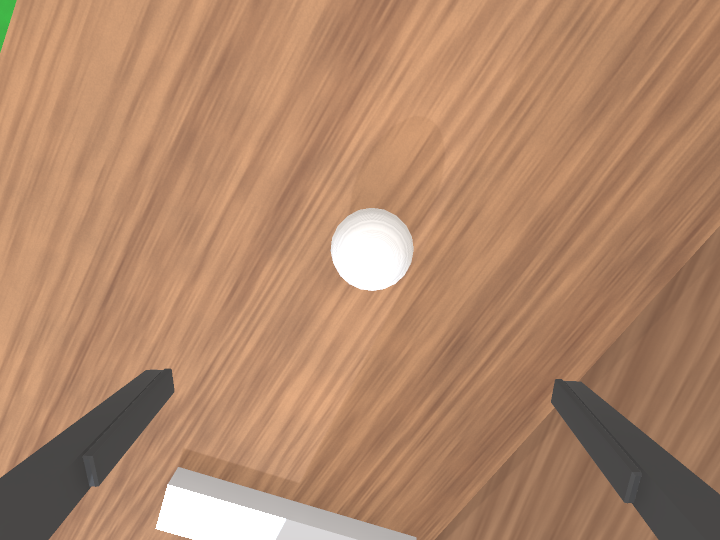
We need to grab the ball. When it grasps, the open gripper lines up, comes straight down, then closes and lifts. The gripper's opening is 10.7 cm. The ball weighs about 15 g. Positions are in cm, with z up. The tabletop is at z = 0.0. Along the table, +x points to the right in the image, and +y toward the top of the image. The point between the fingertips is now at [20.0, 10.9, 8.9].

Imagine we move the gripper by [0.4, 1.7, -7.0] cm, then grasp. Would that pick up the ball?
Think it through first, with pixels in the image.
Open fingertips: [252, 257] and [495, 263]
Their height above the table: 1.9 cm
Way in: clear.
The fingers overlap it by 1.7 cm from their tips.
Width at the pads: 3.5 cm
Once gripped, the pads press on it about 15° from head-on.
Weight: about 15 g
Center of mass: [372, 249], 0.5 cm horizontally from the middle of where it's gripped
The pads can hold that.
Answer: Yes.

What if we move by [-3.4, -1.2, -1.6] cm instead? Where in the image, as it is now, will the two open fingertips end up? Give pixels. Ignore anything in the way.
[100, 384] and [422, 393]

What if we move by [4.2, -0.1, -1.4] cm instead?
[325, 359] and [666, 368]
